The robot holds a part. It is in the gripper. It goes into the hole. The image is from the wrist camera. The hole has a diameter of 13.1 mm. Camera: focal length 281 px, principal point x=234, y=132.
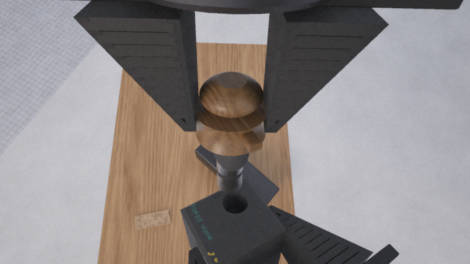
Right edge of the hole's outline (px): x=248, y=201
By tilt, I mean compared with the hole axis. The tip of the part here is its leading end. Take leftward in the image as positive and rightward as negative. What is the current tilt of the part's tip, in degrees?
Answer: 2°
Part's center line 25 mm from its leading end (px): x=230, y=148
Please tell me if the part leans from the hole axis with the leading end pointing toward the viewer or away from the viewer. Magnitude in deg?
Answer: 0 degrees
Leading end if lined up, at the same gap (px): x=235, y=191
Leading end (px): x=229, y=183
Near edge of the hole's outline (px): x=235, y=213
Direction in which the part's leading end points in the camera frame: [-0.03, 0.73, 0.68]
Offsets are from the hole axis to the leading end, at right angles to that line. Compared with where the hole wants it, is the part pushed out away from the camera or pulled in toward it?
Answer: Pushed out
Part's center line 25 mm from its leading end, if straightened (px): x=227, y=148
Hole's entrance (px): x=235, y=202
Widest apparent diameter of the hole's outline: 26 px
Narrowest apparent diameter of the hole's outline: 22 px
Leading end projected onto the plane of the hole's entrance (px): x=230, y=194
